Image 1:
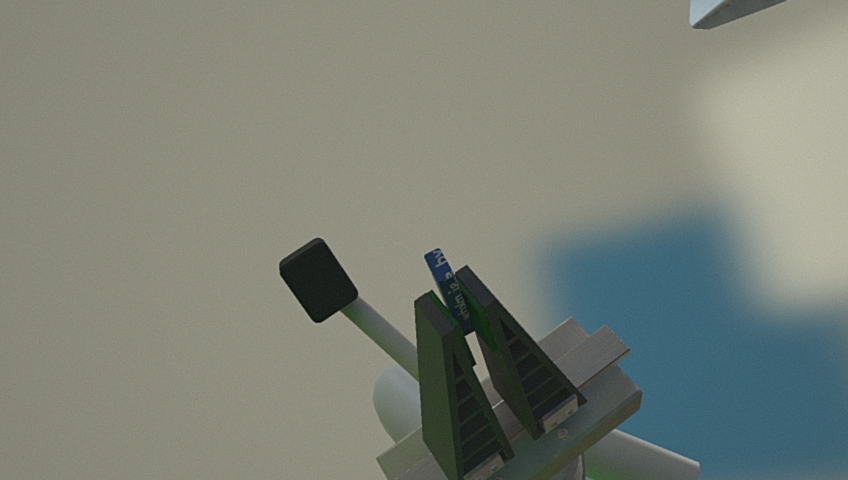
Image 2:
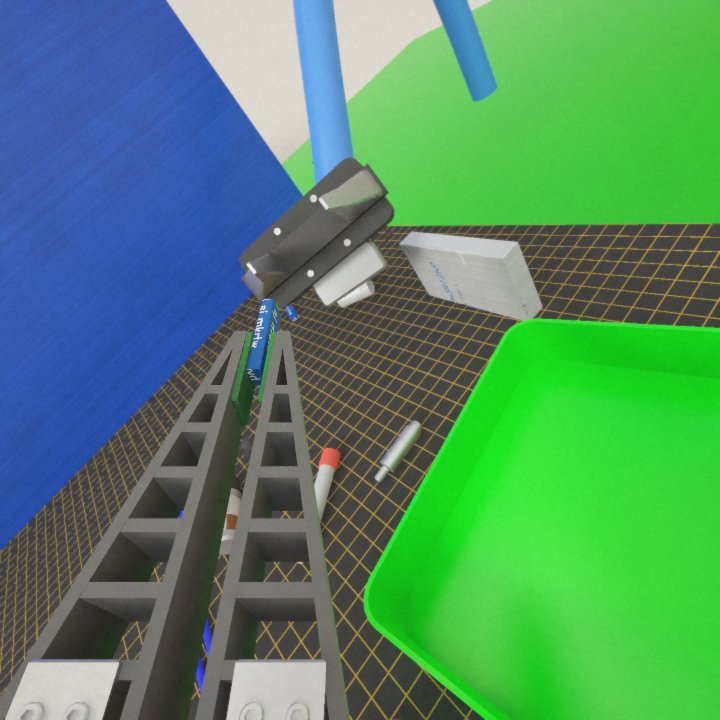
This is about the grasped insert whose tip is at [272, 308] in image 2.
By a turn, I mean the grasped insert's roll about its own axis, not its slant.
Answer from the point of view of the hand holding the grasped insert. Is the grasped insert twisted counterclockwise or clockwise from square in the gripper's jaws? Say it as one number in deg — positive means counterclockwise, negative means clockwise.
9.2

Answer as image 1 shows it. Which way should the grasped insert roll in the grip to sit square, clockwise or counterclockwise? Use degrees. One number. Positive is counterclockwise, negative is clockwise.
9.2

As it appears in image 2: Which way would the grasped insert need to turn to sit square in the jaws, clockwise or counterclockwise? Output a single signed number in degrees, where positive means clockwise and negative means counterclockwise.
9.2

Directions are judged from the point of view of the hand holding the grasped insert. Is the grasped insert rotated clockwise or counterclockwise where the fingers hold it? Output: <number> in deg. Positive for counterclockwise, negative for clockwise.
9.2
